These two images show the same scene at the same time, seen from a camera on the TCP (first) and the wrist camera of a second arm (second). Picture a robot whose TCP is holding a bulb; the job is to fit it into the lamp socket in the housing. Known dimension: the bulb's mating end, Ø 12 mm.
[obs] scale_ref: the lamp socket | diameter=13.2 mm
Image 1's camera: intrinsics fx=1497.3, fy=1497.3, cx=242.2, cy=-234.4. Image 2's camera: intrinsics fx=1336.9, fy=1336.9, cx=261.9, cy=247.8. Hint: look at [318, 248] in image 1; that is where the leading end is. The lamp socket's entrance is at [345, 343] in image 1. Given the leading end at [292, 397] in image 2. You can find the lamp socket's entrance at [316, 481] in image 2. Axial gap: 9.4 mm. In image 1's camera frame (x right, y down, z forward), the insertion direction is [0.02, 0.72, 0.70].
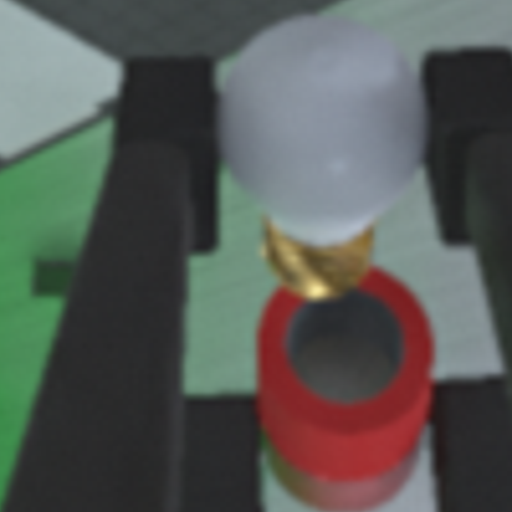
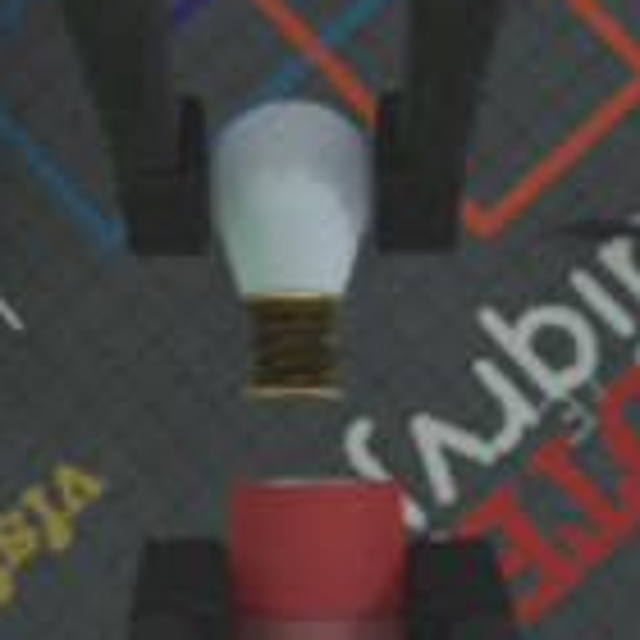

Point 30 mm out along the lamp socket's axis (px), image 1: [352, 202]
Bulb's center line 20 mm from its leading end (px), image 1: [321, 149]
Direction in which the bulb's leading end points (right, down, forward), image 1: [0.02, 0.72, 0.70]
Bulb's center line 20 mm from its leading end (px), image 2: [291, 228]
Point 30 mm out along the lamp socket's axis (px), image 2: [313, 215]
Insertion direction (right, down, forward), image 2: [0.00, 0.99, -0.13]
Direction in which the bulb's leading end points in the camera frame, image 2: [0.00, 0.99, -0.13]
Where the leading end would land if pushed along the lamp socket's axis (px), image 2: [292, 479]
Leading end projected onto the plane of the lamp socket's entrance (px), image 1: [317, 289]
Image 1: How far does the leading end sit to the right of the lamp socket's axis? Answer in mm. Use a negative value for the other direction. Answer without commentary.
-3.3
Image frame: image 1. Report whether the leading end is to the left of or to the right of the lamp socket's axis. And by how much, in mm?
Left, 3.3 mm
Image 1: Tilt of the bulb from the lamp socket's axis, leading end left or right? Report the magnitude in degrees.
0°
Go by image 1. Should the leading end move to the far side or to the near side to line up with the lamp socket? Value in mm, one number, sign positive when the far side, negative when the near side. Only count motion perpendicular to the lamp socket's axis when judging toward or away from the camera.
-6.0
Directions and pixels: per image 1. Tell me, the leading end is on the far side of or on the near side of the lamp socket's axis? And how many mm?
Far side, 6.0 mm
